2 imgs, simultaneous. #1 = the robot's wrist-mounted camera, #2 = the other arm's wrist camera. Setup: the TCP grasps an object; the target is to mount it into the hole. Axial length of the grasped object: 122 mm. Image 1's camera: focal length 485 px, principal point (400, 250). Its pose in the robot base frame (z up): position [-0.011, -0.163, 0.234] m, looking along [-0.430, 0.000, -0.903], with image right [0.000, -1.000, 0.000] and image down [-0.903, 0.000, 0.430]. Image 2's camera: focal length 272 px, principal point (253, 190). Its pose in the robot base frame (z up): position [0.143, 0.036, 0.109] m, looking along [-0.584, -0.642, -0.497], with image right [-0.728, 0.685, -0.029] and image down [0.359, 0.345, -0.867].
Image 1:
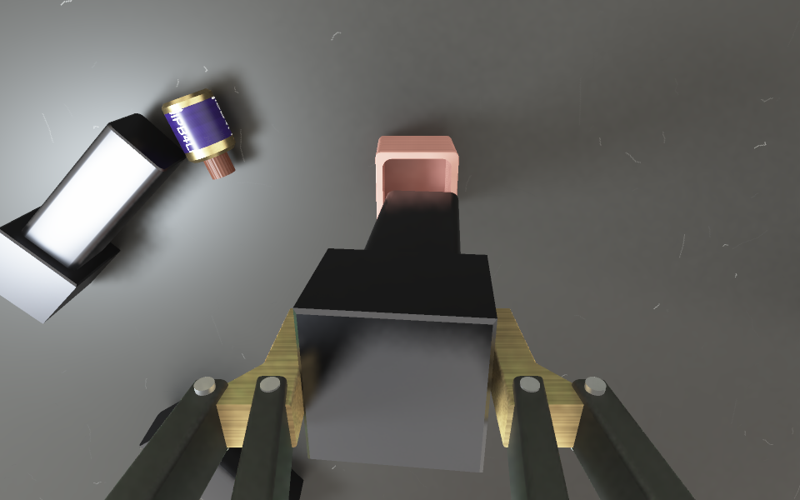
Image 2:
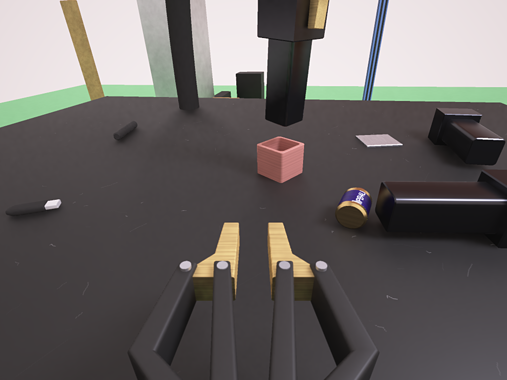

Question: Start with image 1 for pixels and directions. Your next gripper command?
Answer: Tilt the object's back end 5 deg right and 3 deg farther from the camera, pivoting on its tip. Shift the object 0.8 mm left and 7.0 mm closer to the camera. Then guide it straight in.
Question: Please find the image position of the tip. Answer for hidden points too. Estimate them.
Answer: (421, 224)
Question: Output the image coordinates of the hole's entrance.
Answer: (416, 192)
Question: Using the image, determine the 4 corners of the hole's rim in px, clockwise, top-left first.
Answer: (382, 158), (452, 158), (449, 223), (383, 223)
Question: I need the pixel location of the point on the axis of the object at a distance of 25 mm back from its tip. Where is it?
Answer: (418, 245)
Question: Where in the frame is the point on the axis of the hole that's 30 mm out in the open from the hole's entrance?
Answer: (418, 213)
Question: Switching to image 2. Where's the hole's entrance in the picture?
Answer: (280, 144)
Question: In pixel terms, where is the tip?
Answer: (283, 119)
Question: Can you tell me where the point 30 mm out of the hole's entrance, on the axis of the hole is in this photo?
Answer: (280, 119)
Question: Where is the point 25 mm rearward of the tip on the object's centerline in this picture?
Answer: (285, 98)
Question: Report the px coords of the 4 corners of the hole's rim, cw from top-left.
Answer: (259, 144), (279, 137), (301, 143), (281, 151)
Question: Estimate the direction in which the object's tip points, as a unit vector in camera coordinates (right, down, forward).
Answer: [-0.01, 0.82, 0.58]
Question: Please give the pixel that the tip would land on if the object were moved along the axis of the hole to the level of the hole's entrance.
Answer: (283, 142)
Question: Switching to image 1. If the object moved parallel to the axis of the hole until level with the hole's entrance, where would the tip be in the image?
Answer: (419, 204)
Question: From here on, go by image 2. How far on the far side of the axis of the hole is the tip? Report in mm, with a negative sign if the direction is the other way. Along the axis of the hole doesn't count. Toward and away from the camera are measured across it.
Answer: 6.2
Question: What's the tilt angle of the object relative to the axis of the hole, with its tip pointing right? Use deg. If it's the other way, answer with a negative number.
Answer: -3
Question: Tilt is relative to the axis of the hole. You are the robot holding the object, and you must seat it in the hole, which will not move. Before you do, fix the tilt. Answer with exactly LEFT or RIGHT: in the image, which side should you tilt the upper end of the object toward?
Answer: LEFT
